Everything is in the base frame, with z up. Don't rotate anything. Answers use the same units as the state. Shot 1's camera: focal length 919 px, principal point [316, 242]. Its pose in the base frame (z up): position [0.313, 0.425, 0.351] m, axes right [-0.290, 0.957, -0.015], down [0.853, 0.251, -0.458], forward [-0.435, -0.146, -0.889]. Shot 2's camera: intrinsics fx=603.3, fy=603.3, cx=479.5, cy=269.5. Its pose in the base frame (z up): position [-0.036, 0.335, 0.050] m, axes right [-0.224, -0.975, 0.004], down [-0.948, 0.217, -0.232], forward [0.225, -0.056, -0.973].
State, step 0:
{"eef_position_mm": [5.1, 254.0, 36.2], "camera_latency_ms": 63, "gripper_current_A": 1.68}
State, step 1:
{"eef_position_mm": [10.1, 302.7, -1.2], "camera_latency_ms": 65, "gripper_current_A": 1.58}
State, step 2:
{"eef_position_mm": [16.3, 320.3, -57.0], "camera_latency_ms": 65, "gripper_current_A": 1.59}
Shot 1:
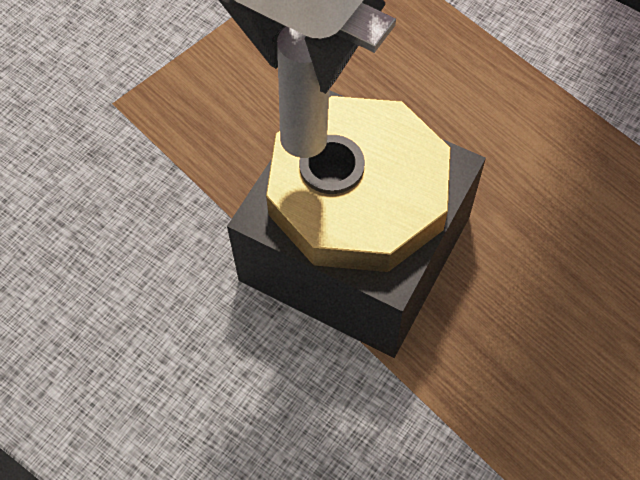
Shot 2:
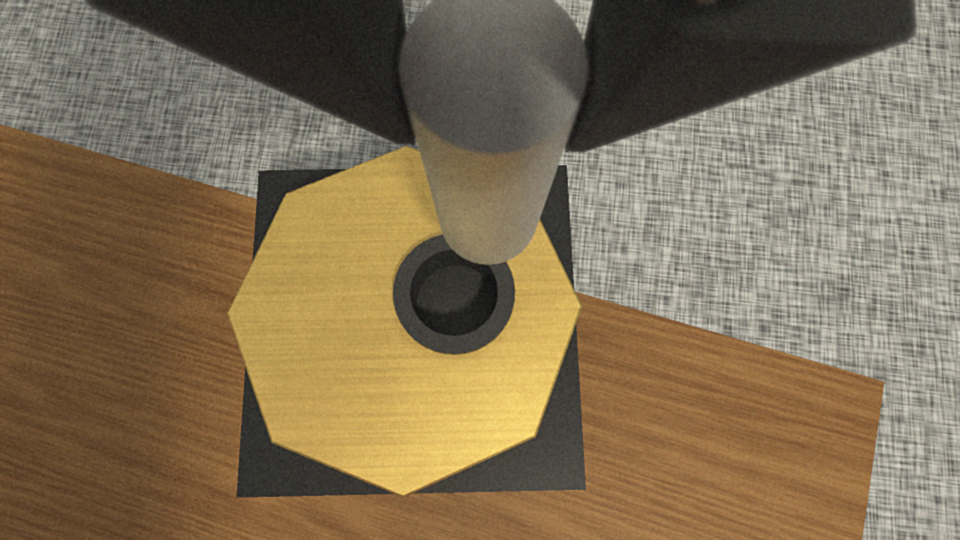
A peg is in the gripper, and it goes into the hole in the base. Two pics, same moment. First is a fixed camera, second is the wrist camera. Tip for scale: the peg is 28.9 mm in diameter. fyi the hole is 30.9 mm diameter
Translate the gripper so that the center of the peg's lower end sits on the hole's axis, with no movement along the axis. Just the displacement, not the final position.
[-12.0, 14.4, 0.0]

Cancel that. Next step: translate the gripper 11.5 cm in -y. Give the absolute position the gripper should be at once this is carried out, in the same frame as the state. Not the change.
[16.3, 205.3, -57.0]
